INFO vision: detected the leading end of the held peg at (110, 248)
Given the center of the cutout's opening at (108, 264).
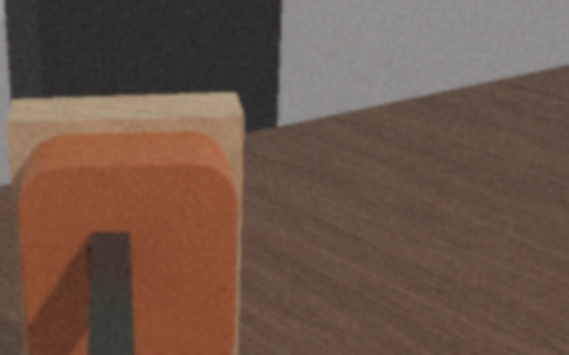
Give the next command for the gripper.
Shift the held peg 1 mm left and 3 mm away from the camera. Then guide it straight in.
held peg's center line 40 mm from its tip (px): (111, 339)
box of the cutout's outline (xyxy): [87, 245, 128, 282]
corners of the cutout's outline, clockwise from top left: (87, 246), (127, 245), (128, 281), (89, 282)

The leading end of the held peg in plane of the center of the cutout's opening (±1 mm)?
yes
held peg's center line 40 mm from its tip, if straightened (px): (111, 339)
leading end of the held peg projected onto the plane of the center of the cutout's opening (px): (110, 248)
